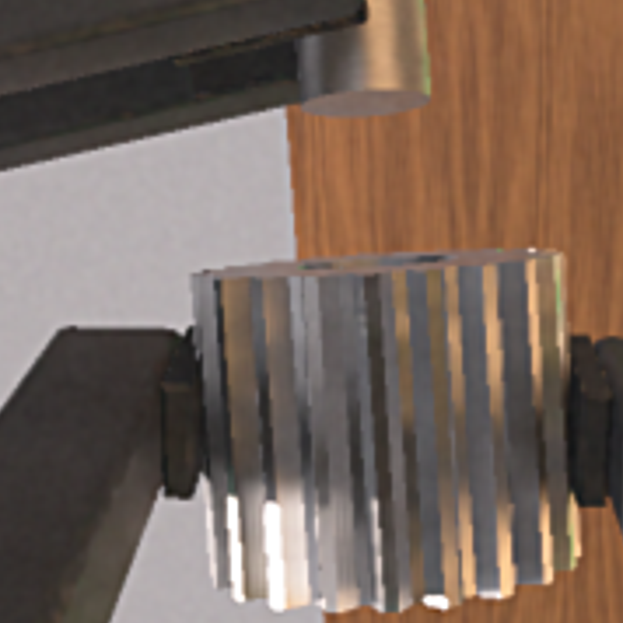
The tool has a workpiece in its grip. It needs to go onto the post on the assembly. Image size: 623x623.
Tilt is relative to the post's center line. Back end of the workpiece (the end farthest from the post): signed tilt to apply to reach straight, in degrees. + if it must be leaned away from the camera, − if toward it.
-9°

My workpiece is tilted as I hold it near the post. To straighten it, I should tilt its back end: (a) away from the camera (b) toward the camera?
b

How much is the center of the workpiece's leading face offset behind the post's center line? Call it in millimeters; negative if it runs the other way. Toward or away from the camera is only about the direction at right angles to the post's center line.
1.7

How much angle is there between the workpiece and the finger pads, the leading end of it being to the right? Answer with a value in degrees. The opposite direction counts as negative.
-5

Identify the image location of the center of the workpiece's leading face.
(377,262)

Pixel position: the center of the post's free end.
(365,103)

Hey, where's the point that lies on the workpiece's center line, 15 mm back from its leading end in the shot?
(388,450)

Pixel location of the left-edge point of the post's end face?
(300,108)

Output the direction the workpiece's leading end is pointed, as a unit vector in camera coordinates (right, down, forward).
[-0.06, -1.00, -0.05]

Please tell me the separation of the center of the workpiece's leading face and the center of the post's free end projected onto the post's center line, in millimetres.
12.4 mm

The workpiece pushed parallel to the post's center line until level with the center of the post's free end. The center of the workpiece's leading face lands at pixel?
(366,108)

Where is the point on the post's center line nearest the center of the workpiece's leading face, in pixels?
(376,260)

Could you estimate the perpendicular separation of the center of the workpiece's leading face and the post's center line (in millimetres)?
1.7 mm
